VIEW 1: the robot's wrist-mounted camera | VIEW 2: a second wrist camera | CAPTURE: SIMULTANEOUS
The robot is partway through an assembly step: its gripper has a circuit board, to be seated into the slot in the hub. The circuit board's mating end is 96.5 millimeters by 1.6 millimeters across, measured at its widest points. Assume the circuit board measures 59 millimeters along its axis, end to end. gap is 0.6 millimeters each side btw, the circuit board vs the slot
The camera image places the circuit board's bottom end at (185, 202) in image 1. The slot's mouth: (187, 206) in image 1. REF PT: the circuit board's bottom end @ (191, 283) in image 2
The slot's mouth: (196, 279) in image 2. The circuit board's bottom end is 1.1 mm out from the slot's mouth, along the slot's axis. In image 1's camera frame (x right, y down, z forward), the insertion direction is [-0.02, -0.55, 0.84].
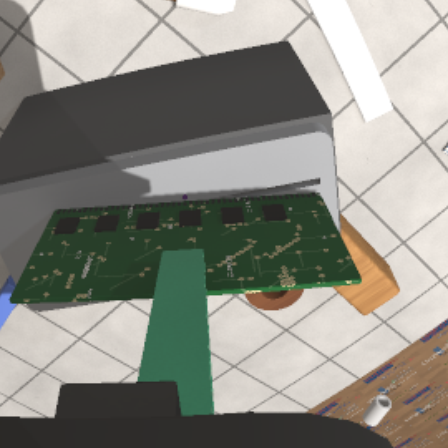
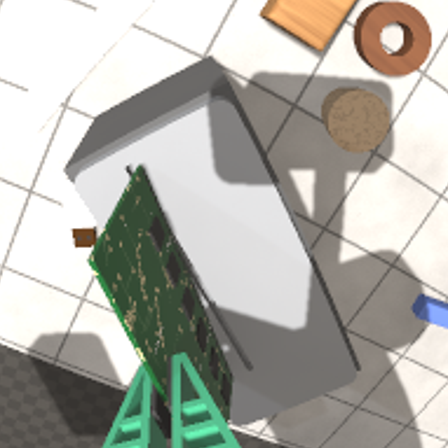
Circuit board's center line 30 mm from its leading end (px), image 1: (184, 242)
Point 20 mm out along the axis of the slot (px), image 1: (188, 239)
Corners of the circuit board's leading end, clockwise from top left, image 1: (61, 208), (312, 192), (312, 196), (62, 212)
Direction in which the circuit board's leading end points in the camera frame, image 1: [0.01, -0.41, 0.91]
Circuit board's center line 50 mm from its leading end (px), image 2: (171, 380)
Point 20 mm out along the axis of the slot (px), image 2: (199, 309)
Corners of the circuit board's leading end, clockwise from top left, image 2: (141, 171), (145, 170), (231, 372), (227, 373)
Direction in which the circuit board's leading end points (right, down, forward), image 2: [0.15, -0.59, 0.79]
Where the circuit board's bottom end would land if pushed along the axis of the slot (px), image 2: (191, 281)
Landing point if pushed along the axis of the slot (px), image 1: (185, 201)
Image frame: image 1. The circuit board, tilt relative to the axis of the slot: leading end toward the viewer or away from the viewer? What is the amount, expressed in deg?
Away, 9°
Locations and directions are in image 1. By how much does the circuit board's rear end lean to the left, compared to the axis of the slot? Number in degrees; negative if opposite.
1
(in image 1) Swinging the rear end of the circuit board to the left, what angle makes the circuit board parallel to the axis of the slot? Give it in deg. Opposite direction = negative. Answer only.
-1
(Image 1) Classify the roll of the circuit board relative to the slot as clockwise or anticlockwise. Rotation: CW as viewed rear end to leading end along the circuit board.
Clockwise
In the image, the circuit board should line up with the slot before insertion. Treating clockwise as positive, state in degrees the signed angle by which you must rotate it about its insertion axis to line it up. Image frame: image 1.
-8°
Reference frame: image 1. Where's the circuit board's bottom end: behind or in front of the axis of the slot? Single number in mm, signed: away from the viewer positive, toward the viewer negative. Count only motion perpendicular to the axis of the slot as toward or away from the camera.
-2.1
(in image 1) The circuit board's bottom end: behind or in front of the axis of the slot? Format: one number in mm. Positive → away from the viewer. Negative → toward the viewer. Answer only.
-2.1
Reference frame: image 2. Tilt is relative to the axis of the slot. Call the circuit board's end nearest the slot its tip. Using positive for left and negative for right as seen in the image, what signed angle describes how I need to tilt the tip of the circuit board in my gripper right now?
9°
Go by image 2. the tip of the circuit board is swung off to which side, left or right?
right
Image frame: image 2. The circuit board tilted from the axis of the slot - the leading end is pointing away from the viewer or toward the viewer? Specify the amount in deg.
Toward, 4°
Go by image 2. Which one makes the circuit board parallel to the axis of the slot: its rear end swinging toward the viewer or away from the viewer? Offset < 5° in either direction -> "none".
none
